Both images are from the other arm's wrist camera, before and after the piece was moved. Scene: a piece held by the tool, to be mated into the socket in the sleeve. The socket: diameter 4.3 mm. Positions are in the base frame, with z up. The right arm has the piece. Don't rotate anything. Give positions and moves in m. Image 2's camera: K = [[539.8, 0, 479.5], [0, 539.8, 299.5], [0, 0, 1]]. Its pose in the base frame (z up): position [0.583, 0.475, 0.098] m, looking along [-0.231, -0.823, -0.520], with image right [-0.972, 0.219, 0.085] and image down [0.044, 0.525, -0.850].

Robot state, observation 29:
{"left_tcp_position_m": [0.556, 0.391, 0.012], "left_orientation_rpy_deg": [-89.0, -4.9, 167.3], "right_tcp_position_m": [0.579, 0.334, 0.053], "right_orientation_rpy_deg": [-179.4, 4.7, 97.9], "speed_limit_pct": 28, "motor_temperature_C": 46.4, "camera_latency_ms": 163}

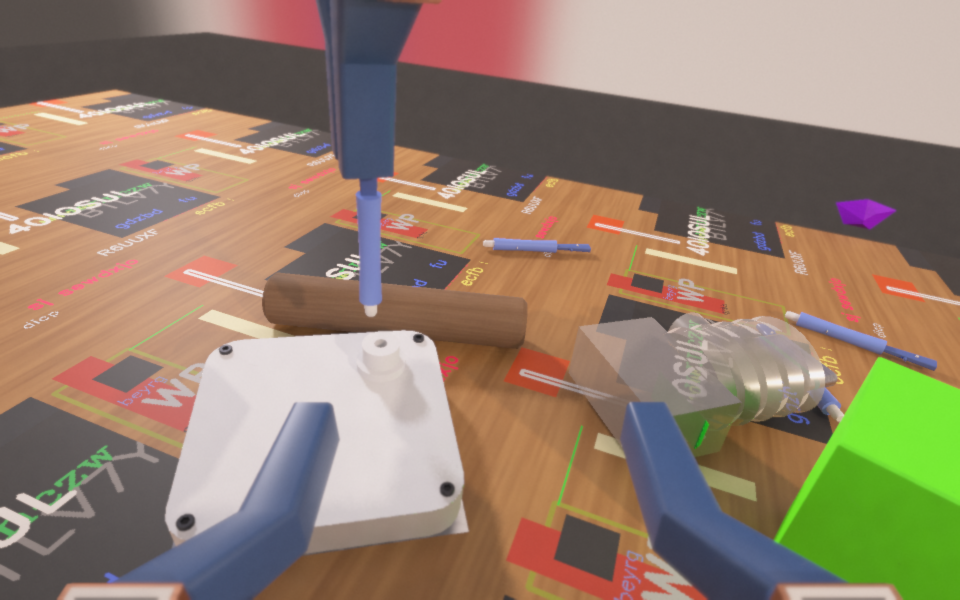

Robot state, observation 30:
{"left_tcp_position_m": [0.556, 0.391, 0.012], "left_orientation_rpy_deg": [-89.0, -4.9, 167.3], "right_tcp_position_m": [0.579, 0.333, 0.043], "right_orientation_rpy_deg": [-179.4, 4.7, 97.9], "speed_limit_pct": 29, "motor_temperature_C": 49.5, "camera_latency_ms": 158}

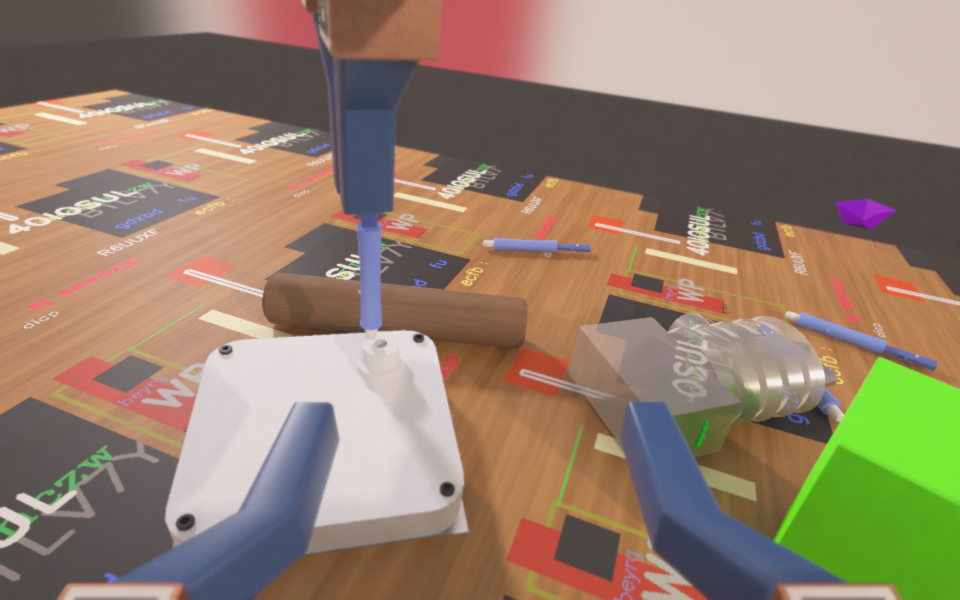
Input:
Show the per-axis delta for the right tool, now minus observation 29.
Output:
[0.000, -0.001, -0.010]
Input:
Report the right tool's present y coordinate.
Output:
0.333
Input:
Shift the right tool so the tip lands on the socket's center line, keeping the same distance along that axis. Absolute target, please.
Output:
[0.576, 0.335, 0.043]
